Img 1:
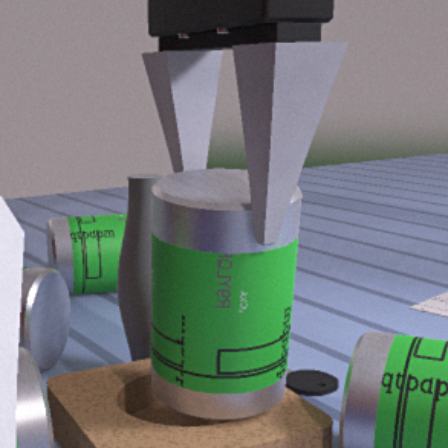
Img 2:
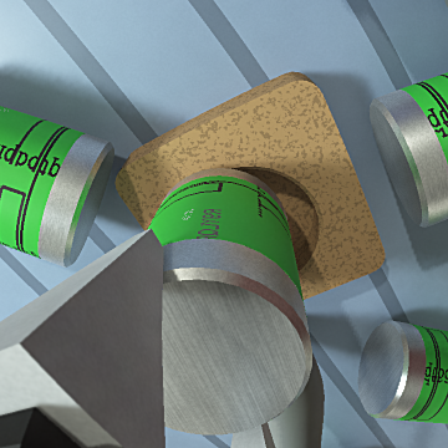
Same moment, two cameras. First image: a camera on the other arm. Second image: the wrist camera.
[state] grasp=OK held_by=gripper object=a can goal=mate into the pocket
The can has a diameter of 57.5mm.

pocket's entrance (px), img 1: [188, 392]
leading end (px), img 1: [217, 387]
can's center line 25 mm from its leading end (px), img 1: [219, 335]
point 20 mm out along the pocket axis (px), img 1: [188, 349]
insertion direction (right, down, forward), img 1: [0.02, 0.95, 0.30]
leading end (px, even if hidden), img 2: [222, 230]
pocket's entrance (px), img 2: [250, 236]
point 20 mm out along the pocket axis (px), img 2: [251, 260]
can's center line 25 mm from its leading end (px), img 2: [218, 256]
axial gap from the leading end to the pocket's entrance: 0.005 m
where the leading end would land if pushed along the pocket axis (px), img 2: [222, 225]
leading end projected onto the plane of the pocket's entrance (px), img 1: [217, 397]
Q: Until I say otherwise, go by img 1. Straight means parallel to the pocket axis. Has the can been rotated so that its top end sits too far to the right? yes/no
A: yes
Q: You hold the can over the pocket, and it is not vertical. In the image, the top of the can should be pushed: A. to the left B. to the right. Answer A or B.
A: A
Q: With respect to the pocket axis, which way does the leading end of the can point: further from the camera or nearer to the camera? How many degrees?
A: 6 degrees further
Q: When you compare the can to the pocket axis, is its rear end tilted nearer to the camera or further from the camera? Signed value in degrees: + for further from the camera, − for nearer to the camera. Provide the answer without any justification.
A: -6
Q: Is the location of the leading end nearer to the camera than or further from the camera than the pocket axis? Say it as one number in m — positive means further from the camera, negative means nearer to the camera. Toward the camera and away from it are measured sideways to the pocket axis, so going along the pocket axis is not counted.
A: -0.005
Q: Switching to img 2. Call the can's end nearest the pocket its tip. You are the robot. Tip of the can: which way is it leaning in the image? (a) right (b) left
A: a
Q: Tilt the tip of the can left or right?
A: Left
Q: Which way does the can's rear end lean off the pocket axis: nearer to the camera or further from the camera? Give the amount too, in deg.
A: 6 degrees nearer
